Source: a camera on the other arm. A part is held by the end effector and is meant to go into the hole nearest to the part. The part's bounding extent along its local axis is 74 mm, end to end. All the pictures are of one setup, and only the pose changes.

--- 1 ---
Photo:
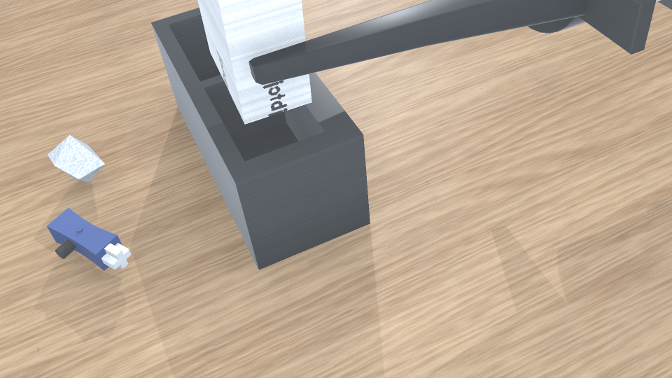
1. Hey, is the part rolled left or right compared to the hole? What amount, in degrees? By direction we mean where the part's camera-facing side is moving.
Left, 2.4 deg
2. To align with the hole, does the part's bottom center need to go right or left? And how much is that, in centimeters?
Left, 0.2 cm
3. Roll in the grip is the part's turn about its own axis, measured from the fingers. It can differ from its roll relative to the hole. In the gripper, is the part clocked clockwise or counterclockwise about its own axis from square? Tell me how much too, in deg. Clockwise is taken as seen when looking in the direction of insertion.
0.0 deg
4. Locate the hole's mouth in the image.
[261, 108]

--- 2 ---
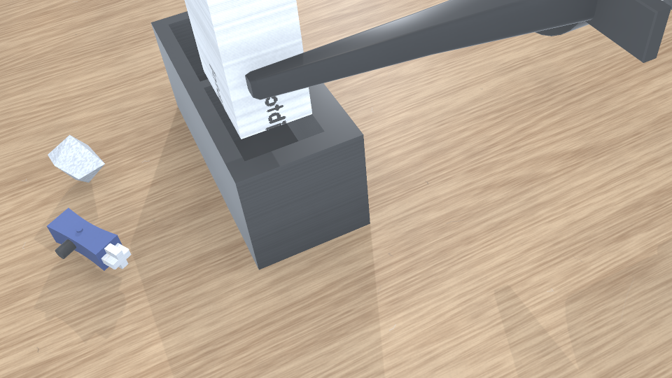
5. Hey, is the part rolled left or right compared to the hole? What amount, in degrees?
Left, 0.8 deg
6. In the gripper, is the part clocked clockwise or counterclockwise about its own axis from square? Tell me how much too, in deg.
Clockwise, 0.8 deg
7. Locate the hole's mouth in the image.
[261, 108]

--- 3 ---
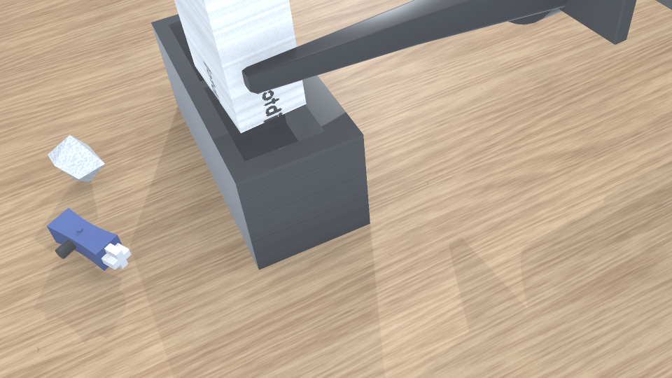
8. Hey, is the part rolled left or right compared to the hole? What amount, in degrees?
Right, 3.9 deg
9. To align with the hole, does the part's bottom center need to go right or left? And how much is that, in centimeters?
Right, 0.3 cm
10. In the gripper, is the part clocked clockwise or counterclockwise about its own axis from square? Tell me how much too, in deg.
Clockwise, 0.1 deg
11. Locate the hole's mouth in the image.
[261, 108]

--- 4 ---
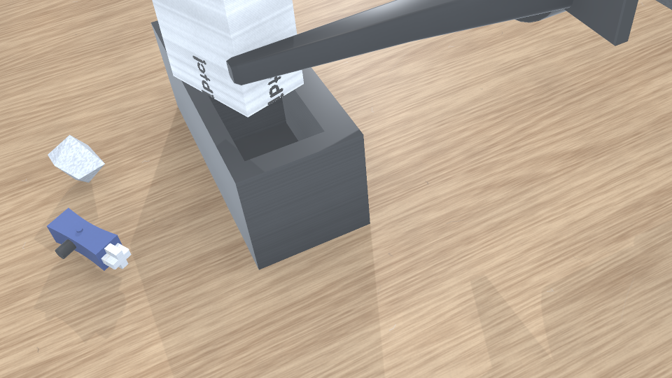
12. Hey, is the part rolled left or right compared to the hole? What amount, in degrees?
Right, 20.5 deg
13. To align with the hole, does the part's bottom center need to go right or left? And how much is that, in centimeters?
Right, 0.6 cm
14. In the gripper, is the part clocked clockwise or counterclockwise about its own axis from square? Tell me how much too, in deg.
Counterclockwise, 20.4 deg
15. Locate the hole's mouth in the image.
[261, 108]

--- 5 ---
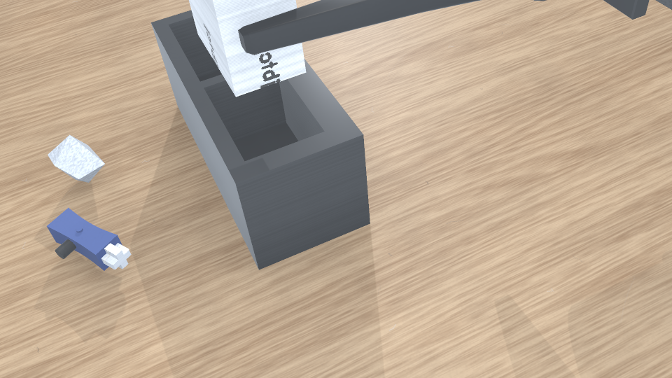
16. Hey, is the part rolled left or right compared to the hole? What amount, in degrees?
0.0 deg
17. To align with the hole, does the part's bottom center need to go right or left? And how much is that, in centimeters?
0.0 cm
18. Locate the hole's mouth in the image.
[261, 108]

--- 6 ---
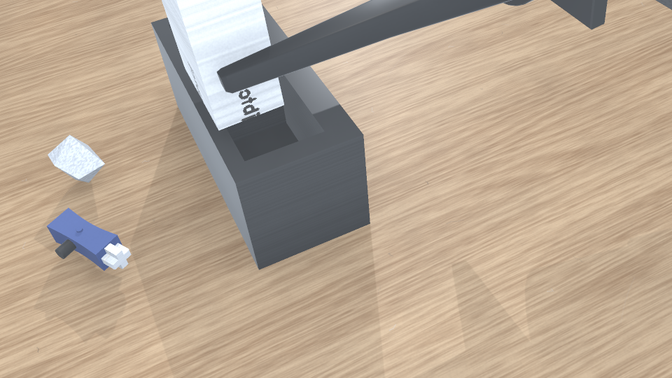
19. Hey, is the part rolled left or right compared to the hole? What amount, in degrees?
0.0 deg
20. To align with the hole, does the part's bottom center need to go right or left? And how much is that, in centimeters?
Right, 0.9 cm
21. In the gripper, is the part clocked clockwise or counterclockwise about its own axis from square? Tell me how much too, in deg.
0.0 deg
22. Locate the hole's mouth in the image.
[261, 108]

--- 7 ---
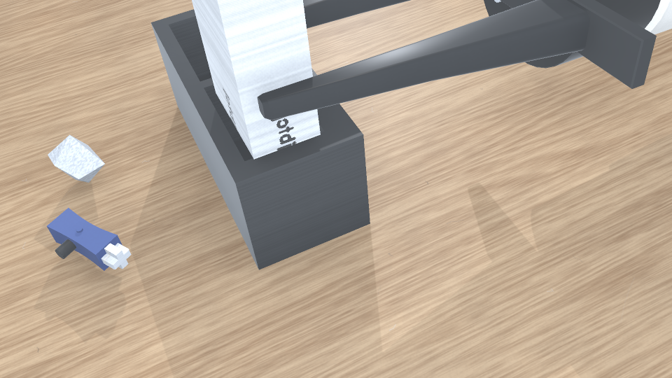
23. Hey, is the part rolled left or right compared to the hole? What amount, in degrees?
0.0 deg
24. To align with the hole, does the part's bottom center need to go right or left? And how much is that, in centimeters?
Left, 0.1 cm
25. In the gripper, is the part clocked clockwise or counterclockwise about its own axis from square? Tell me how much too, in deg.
Clockwise, 0.1 deg
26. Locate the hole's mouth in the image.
[261, 108]

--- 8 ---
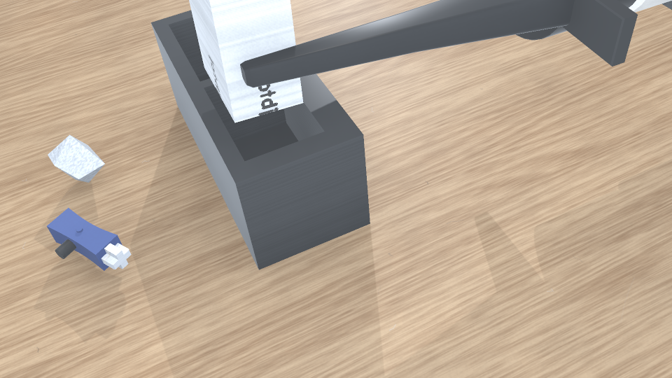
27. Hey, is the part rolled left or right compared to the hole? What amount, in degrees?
Left, 1.9 deg
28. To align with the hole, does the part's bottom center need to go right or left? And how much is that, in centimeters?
Right, 0.2 cm
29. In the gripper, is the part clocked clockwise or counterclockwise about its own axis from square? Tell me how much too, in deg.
Clockwise, 0.1 deg
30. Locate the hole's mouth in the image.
[261, 108]
